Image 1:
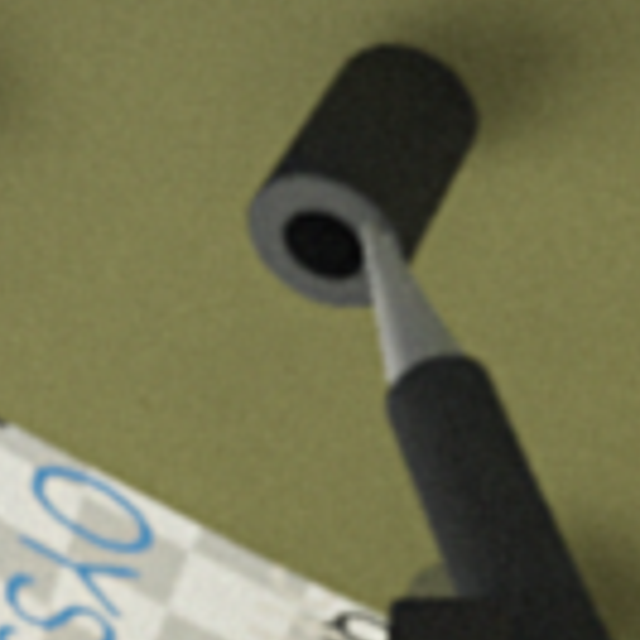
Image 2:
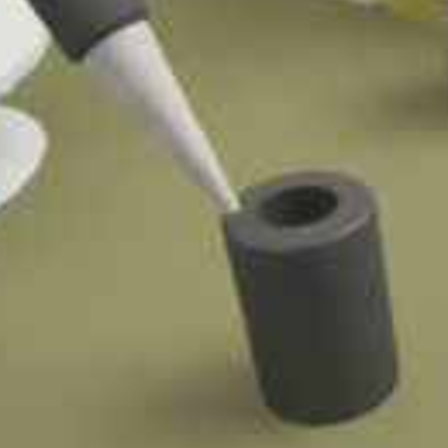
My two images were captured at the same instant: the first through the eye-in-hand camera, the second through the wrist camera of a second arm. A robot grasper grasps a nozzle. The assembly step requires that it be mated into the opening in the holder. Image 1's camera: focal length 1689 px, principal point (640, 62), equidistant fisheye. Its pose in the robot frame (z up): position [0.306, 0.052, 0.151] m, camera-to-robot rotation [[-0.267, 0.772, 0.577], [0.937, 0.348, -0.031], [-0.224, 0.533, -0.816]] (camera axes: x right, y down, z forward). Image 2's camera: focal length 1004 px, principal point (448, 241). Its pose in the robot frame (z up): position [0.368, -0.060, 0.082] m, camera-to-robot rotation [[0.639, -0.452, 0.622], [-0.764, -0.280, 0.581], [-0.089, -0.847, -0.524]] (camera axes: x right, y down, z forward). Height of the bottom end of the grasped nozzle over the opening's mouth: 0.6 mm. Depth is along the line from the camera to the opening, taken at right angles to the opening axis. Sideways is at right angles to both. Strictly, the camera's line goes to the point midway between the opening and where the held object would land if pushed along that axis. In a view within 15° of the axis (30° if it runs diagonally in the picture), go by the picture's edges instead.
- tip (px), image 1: (370, 226)
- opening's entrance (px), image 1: (324, 245)
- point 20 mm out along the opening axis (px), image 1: (250, 371)
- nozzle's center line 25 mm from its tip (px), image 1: (441, 401)
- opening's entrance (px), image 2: (297, 206)
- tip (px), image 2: (234, 212)
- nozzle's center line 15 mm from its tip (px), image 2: (157, 103)
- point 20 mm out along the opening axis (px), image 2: (266, 42)
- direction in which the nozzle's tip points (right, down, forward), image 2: [0.55, 0.82, 0.14]
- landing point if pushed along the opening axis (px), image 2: (235, 217)
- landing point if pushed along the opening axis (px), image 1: (372, 222)
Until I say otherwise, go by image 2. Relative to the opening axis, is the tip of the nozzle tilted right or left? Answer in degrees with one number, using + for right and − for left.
+23
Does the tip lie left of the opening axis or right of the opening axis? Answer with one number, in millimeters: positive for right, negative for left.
-7
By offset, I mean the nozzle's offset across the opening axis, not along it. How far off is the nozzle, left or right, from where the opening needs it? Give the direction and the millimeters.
7 mm left
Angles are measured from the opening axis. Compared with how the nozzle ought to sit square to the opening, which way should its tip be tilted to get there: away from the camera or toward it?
Away from the camera
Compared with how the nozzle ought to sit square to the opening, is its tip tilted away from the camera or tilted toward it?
Toward it
